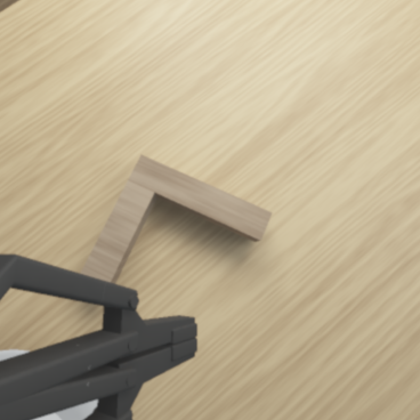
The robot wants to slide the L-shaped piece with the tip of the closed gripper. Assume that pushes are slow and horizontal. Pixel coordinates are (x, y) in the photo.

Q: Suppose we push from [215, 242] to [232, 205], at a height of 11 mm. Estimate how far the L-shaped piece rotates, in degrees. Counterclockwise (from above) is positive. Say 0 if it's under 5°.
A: 19
